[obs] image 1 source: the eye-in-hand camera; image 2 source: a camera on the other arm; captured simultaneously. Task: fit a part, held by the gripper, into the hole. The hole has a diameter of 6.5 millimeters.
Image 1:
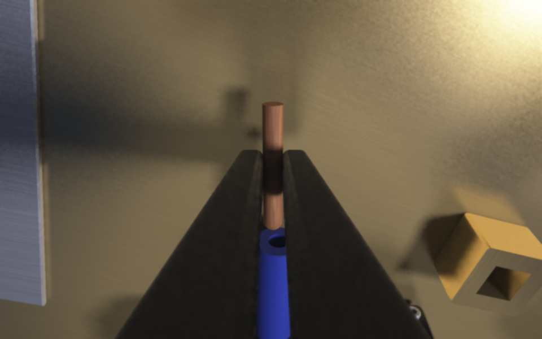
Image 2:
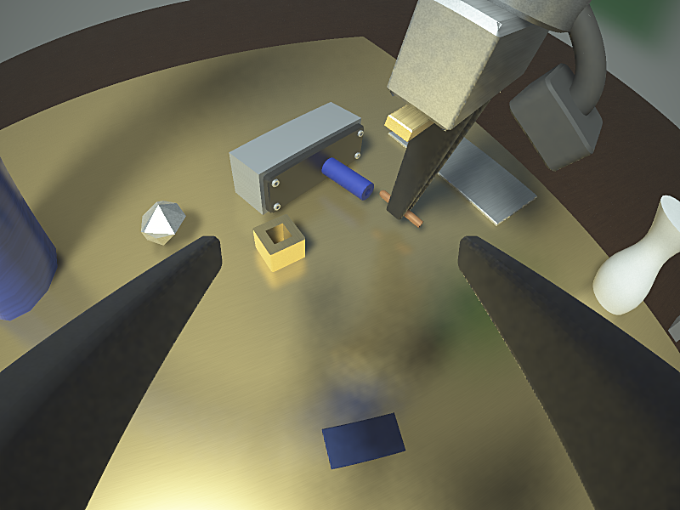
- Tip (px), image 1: (272, 228)
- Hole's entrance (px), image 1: (278, 240)
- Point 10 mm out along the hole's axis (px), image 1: (280, 214)
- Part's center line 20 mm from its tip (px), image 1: (272, 163)
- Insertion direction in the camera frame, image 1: [-0.04, 0.86, 0.51]
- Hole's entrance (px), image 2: (367, 191)
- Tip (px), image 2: (380, 191)
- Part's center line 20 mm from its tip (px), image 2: (402, 209)
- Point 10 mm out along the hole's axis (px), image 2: (378, 199)
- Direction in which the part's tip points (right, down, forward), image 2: [-0.74, -0.65, 0.21]
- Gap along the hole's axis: 9 mm
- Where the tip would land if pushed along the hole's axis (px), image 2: (370, 185)
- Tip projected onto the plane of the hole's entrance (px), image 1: (271, 251)

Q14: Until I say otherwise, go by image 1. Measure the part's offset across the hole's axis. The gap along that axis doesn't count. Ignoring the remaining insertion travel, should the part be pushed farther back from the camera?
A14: Yes.

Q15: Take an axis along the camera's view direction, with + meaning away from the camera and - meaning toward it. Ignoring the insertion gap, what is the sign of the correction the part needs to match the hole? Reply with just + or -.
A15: +

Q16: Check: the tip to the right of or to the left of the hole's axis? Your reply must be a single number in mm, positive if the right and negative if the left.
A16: -2

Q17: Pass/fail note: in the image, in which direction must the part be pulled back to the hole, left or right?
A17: Right

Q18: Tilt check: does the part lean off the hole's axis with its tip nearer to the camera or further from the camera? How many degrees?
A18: 9.6° nearer

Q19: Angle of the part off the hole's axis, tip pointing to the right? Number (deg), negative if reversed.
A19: 2.7

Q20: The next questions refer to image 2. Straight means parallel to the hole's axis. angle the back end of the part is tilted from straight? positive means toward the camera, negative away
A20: -8.7°

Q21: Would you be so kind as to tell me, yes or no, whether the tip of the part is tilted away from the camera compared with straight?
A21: No
